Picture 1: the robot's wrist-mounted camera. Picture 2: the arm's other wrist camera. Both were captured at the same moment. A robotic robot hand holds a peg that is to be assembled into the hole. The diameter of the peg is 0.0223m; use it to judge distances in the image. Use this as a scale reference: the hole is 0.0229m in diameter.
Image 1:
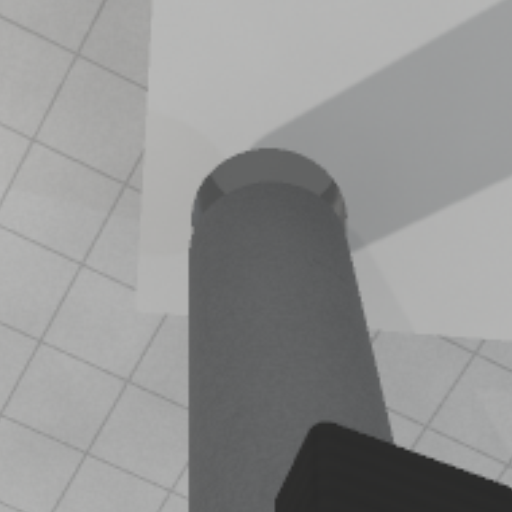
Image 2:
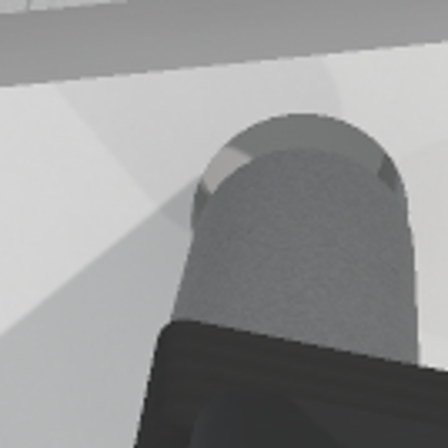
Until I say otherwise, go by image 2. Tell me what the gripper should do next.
Swing the peg's back end 5 deg right and 2 deg to the far side, pivoting on its tip. Then guide it straight in.
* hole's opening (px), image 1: (269,220)
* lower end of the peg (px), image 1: (268,253)
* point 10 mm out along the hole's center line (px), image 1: (267,252)
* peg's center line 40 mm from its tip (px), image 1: (289,437)
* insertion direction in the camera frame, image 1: [0.00, -0.31, 0.95]
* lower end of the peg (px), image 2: (302,259)
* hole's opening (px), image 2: (299,222)
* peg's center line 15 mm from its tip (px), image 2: (295,319)
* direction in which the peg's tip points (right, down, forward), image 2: [0.08, -0.56, 0.82]
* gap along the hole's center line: 10 mm
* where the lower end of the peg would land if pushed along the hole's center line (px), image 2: (298,221)
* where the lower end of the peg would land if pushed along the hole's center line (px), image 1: (270,220)

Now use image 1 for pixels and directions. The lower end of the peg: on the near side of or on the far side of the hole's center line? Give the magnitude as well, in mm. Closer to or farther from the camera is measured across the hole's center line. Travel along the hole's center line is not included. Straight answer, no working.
0 mm
